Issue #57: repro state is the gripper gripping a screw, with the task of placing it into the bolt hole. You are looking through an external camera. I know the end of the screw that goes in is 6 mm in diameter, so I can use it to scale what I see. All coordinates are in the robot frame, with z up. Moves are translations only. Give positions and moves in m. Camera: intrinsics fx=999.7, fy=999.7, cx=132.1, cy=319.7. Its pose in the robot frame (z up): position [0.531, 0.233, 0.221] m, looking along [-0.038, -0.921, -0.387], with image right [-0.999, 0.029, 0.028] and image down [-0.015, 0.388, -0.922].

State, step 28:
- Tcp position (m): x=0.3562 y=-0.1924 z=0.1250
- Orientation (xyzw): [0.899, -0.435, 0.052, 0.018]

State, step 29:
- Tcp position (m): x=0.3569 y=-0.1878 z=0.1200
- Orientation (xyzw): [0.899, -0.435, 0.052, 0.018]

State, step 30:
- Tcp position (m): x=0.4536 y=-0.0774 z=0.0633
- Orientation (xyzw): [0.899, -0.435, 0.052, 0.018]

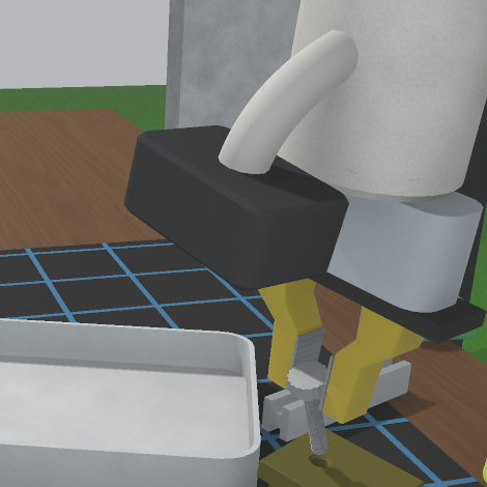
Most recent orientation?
[0.899, -0.435, 0.052, 0.018]
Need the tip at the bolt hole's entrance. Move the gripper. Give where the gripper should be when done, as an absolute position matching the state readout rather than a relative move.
x=0.4524 y=-0.0792 z=0.0576
